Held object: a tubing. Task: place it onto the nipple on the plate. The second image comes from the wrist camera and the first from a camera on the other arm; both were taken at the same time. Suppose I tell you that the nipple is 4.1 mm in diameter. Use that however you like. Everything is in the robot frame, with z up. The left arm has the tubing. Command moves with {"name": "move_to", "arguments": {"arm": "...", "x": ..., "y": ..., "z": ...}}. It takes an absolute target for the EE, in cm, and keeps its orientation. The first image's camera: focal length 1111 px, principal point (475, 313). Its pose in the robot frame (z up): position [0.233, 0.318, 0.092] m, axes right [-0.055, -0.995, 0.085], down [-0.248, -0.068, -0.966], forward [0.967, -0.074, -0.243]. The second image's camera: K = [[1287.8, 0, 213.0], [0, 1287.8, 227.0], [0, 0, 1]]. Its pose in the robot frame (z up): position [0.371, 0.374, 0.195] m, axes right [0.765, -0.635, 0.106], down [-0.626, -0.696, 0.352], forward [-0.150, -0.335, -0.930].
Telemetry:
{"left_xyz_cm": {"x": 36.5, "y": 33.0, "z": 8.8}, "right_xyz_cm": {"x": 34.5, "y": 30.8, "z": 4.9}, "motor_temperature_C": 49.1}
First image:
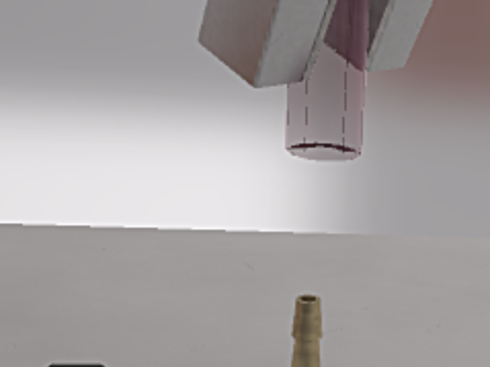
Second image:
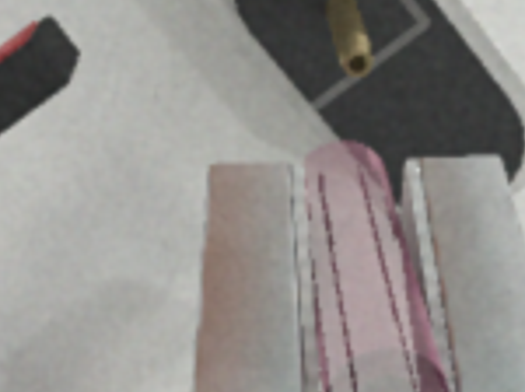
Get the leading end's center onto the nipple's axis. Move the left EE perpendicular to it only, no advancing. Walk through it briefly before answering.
Now at {"x": 36.5, "y": 33.0, "z": 8.8}
Move by {"x": 0.6, "y": 0.2, "z": 0.1}
x: 36.5 + 0.6 = 37.1
y: 33.0 + 0.2 = 33.2
z: 8.8 + 0.1 = 8.9
So: {"name": "move_to", "arguments": {"arm": "left", "x": 37.1, "y": 33.2, "z": 8.9}}
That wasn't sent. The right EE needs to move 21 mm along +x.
{"name": "move_to", "arguments": {"arm": "right", "x": 36.6, "y": 30.8, "z": 4.9}}
